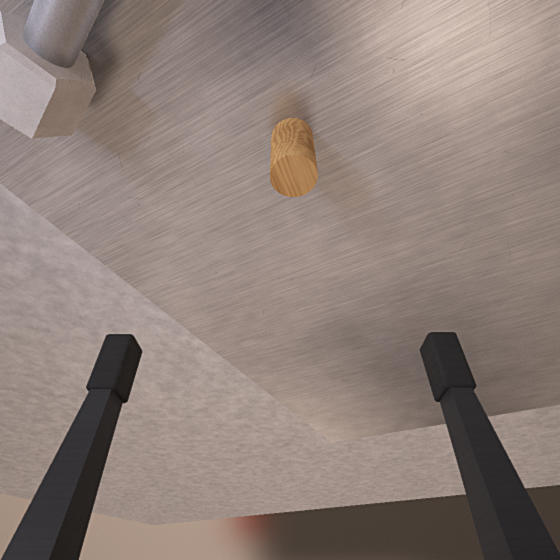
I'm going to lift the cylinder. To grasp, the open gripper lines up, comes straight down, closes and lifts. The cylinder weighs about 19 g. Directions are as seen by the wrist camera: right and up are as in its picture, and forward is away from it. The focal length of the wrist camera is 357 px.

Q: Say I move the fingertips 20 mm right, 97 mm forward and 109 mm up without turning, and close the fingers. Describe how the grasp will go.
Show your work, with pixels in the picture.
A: Open fingertips: [230, 148] and [394, 146]
Their height above the table: 20 mm
Way in: clear.
The fingers overlap it by 28 mm from their tips.
Width at the pads: 28 mm
Once gripped, the pads press on it head-on.
Weight: about 19 g
Center of mass: [292, 156], 4 mm horizontally from the middle of where it's gripped
The pads can hold that.
Answer: It's held firmly, and lifts cleanly.
